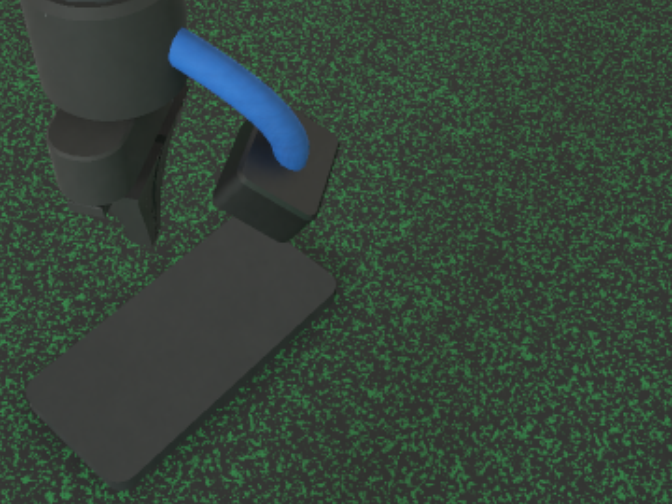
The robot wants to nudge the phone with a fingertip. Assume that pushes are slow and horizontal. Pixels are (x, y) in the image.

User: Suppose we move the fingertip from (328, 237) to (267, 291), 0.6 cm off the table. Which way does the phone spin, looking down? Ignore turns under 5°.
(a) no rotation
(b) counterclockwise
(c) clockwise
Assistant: a
